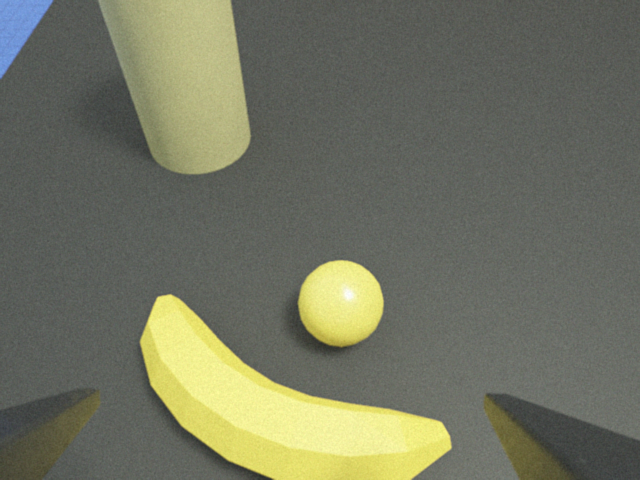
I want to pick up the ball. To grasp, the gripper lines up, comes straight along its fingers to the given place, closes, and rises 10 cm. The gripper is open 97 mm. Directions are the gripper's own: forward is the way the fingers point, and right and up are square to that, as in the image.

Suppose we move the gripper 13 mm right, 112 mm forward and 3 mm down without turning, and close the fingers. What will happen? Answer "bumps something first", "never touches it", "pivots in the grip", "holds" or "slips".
holds
